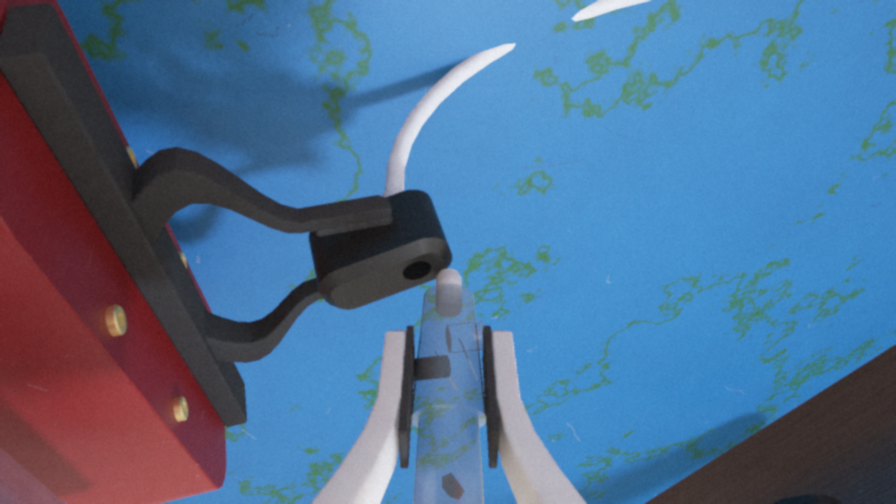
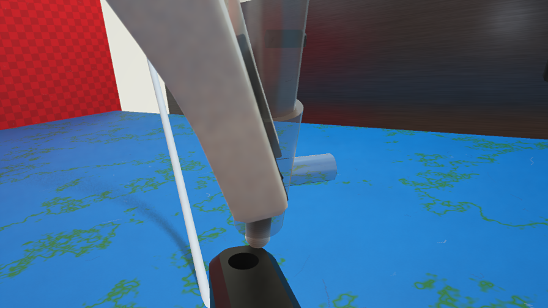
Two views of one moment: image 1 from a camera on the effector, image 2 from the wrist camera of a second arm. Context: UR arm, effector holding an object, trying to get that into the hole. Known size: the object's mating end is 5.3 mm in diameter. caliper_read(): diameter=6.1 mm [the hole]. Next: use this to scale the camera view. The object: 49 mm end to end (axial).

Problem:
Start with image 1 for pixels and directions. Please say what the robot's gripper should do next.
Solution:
Tilt the object's tail end 16.2° to the right, pivoting on its leading end. Move the object 5.9 mm to the left and 4.0 mm toward the viewer. Then guide it straight in.
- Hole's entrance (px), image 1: (417, 270)
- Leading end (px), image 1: (448, 274)
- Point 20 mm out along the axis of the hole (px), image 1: (443, 353)
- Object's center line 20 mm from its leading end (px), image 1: (448, 360)
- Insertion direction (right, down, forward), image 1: [-0.28, -0.75, 0.60]
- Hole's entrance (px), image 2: (243, 260)
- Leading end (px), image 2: (257, 241)
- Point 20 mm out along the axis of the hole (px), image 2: (243, 163)
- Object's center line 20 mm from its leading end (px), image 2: (261, 163)
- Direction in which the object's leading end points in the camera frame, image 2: [-0.06, 0.86, 0.51]
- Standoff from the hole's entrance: 0.7 mm
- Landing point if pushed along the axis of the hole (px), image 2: (257, 243)
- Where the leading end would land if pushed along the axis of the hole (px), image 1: (447, 271)
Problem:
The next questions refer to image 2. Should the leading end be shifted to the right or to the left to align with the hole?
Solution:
Left
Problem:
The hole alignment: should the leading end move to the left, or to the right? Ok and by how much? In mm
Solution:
2.9 mm left
